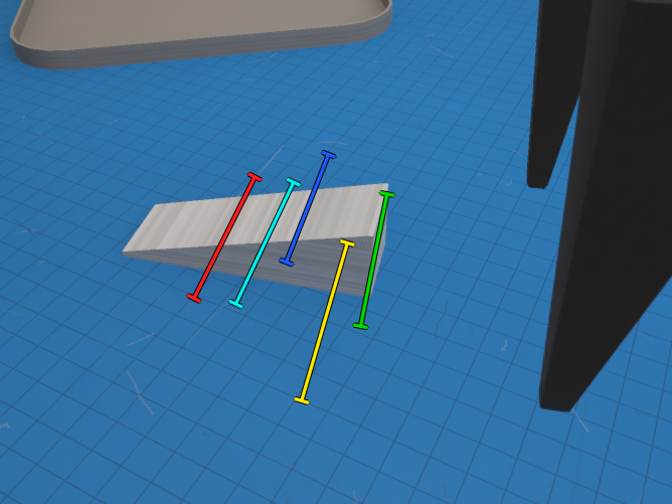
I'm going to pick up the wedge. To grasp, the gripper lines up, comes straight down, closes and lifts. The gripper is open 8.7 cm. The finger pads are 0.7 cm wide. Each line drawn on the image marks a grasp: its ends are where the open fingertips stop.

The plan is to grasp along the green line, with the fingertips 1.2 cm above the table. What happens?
It's held firmly, and lifts cleanly.
